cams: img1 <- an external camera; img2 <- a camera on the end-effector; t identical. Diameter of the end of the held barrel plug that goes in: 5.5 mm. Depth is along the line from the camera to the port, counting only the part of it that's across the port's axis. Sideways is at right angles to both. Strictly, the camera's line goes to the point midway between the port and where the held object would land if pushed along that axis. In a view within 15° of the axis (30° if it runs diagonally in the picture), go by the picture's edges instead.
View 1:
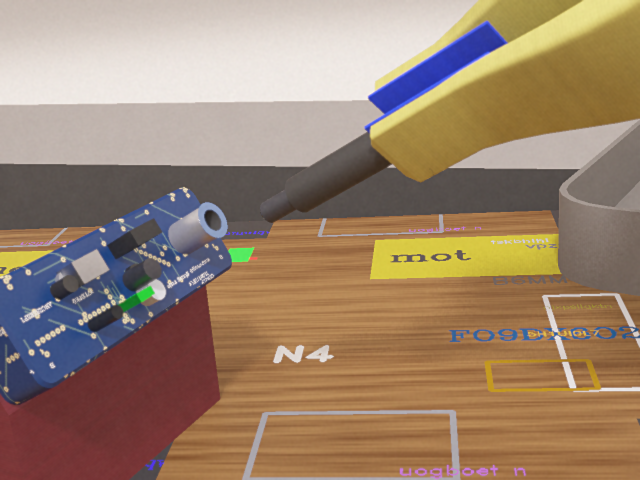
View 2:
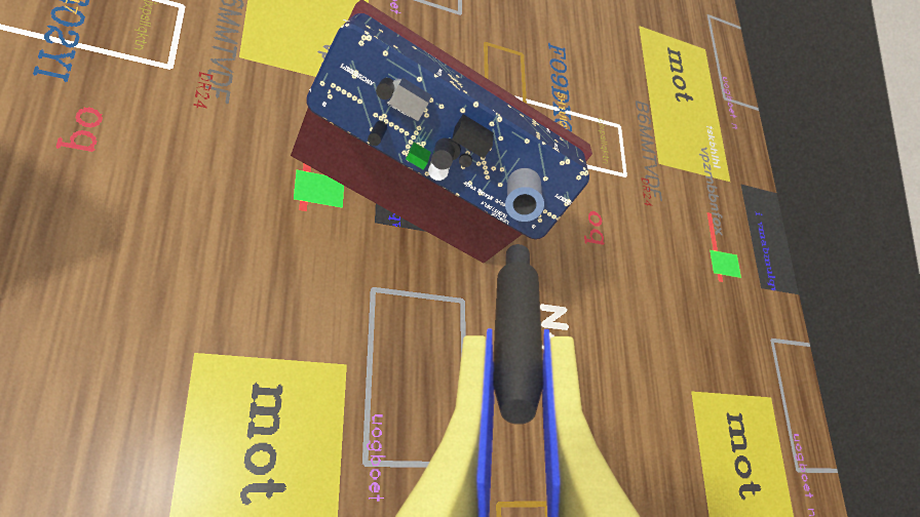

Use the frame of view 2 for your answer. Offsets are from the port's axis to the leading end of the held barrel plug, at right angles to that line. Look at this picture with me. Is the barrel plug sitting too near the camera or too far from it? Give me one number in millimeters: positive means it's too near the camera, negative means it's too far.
-5.3 mm
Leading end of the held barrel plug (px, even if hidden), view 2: [517, 252]
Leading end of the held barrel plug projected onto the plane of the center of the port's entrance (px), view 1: [227, 236]
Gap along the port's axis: 14.0 mm
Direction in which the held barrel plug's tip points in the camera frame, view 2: [0.08, -0.54, 0.84]
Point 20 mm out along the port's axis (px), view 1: [268, 186]
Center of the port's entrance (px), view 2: [524, 204]
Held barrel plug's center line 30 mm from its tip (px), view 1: [359, 159]
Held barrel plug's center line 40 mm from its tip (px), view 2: [518, 370]
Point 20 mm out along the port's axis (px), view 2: [525, 246]
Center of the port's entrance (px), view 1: [212, 220]
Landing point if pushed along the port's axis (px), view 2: [517, 223]
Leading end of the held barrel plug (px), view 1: [266, 213]
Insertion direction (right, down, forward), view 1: [-0.73, 0.39, 0.56]
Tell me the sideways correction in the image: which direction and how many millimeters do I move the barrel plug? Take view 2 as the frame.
Right, 1.8 mm
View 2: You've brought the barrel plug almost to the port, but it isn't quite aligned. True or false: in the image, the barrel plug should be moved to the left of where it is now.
False
